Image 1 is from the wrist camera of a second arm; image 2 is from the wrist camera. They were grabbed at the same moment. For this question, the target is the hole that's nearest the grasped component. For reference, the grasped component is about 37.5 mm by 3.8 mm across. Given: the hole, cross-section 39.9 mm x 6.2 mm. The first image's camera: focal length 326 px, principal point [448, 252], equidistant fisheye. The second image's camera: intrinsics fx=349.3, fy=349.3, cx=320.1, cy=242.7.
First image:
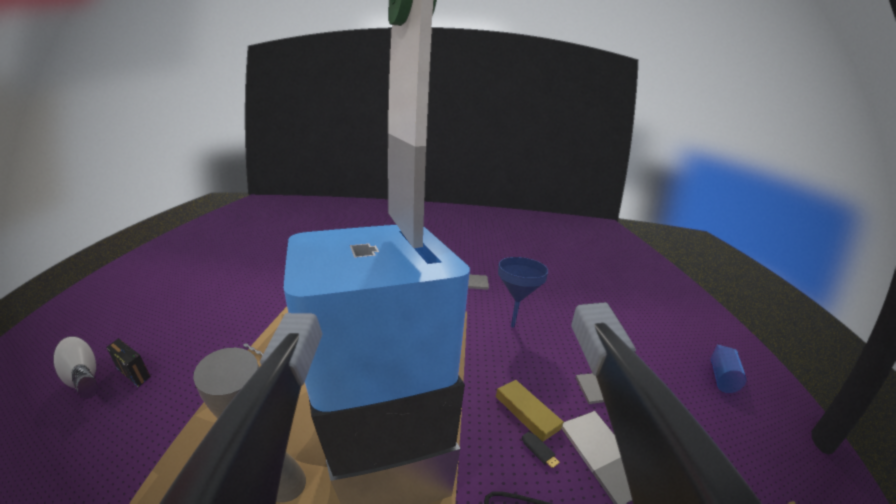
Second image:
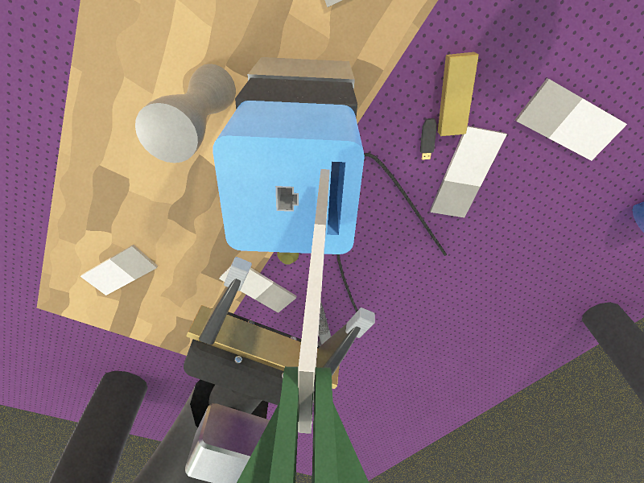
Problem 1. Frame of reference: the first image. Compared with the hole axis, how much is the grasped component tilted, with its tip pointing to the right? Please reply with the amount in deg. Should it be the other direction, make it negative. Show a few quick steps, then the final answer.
Tip at [403, 228]
50 mm back along its center line: [405, 106]
If it were straight, that would be at [408, 106]
The difference has a component of 2.5 px to the left
At about 2.64 px/mm, that's 2.5 / 2.64 = 0.9 mm
Its rear end leans asin(0.9 / 50) = 1° that way, so its tip points to the right
Answer: +1
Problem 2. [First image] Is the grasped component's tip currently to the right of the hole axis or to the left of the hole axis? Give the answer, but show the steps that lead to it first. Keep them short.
Tip at [403, 228], hole at [417, 244]
Gap along the axis ≈ 7.2 mm
Pushed straight in, it lands at [403, 244]
Its miss has a component of 14.4 px to the left
Scale that way ≈ 2.35 px/mm
Offset = 14.4 / 2.35 = 6.1 mm
Answer: left
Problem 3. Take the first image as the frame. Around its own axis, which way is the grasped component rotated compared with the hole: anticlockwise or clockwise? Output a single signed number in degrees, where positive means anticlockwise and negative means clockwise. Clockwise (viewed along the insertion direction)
0
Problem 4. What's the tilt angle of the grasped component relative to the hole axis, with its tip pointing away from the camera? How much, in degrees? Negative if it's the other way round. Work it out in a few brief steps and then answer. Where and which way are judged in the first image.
If it were straight, the grasped component would be seen about 72° from end-on
It's seen about 66° from end-on
Its rear end leans 72 - 66 = 6° nearer to the camera, so its tip points further from the camera
Answer: +6
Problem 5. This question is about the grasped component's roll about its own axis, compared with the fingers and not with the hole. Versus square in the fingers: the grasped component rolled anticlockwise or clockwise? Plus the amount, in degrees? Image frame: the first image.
0°
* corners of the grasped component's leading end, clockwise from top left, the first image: [388, 213], [396, 212], [422, 247], [413, 248]
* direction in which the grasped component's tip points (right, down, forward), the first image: [-0.05, 0.89, 0.46]
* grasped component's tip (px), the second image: [323, 205]
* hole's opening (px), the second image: [335, 201]
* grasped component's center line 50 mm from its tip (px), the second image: [315, 288]
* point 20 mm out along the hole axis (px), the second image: [336, 224]
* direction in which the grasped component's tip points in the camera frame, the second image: [0.06, -0.67, 0.74]
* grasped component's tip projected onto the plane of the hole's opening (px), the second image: [323, 197]
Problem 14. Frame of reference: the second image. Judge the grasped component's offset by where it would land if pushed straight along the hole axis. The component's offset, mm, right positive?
-5.8 mm
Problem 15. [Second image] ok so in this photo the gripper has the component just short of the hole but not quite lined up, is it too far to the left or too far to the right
too far to the left
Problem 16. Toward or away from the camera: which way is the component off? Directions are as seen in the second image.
Toward the camera
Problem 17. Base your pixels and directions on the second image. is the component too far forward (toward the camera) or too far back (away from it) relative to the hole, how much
too far forward, 2.2 mm
